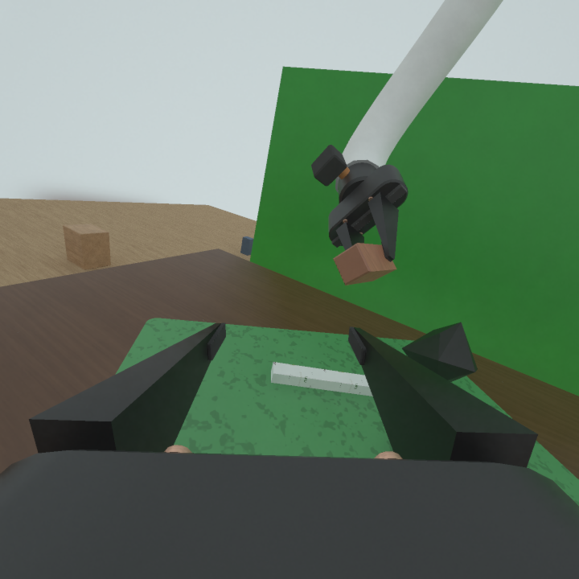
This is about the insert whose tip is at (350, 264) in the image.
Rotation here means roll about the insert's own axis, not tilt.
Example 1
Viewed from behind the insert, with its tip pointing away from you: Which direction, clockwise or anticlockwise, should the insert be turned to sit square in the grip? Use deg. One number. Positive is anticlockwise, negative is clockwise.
-5

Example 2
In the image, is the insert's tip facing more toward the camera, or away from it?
toward
